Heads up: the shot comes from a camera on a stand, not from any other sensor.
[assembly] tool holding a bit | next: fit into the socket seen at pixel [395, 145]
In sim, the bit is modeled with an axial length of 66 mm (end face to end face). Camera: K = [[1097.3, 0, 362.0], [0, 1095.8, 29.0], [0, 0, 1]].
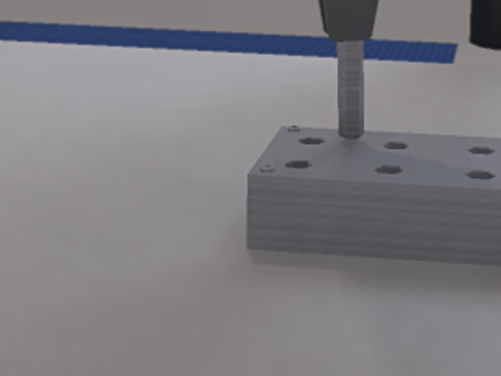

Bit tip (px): [351, 135]
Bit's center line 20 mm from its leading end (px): [350, 82]
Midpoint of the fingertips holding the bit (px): [347, 37]
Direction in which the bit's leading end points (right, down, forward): [0.01, 0.98, 0.22]
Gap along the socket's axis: 2 mm
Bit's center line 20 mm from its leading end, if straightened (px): [352, 81]
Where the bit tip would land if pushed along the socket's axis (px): [351, 142]
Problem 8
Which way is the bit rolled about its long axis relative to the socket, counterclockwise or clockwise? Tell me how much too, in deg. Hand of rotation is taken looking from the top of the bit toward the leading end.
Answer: Hard to tell from this view: probably between 8° clockwise and 21° counterclockwise. I'd look again from closer, or from another side.
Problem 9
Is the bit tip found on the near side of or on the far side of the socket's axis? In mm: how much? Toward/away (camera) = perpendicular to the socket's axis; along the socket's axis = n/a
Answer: Far side, 3 mm
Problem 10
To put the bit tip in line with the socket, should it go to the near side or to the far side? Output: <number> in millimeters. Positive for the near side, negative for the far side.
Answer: 3
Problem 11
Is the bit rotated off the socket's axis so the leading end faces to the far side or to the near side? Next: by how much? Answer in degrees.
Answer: Far side, 3°
